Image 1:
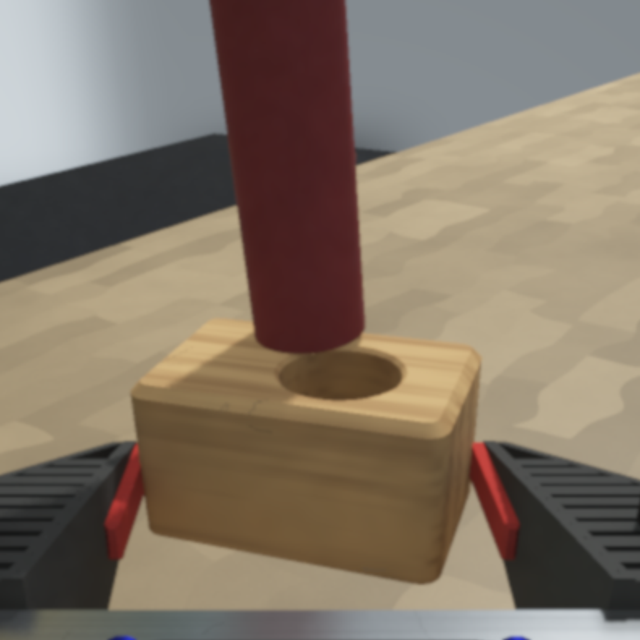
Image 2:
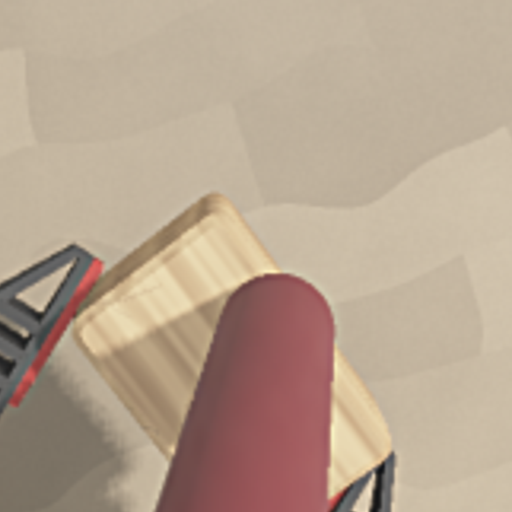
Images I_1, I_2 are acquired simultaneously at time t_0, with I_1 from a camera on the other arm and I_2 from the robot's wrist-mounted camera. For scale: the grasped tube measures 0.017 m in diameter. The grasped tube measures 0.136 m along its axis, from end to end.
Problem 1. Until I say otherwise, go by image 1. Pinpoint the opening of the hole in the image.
[340, 371]
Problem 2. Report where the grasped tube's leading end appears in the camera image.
[309, 329]
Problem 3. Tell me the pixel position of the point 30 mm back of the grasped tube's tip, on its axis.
[289, 123]
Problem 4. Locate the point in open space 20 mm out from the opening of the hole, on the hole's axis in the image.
[340, 227]
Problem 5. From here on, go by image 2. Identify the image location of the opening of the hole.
[245, 422]
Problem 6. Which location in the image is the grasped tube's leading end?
[276, 331]
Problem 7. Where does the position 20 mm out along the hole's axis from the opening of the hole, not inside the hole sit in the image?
[250, 460]
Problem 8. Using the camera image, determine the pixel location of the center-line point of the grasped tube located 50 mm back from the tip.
[259, 420]
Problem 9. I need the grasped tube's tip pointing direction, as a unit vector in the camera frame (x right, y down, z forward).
[0.10, -0.39, 0.92]
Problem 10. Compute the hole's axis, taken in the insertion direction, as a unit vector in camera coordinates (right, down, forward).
[0.02, -0.39, 0.92]
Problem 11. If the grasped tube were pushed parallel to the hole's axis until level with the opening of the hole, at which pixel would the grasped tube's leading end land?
[275, 330]
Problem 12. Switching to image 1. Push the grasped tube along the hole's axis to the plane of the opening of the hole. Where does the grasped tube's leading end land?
[309, 334]
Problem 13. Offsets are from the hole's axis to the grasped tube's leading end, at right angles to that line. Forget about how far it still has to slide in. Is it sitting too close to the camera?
No
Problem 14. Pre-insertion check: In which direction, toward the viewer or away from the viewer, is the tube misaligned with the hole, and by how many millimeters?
Away from the viewer, 13.7 mm
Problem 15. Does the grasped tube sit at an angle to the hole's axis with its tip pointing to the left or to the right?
right
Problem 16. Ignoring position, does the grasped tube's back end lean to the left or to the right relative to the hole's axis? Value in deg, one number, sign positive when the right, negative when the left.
-4
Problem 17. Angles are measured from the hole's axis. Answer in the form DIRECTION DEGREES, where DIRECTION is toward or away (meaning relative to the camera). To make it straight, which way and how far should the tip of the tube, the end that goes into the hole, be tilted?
toward 3
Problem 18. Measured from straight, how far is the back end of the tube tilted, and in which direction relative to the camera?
3°, toward the camera
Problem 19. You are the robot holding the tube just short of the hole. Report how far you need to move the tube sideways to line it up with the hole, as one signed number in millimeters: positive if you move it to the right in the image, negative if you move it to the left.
+4.4 mm
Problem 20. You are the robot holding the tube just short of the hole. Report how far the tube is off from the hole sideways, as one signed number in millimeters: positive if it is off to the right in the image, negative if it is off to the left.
-4.4 mm
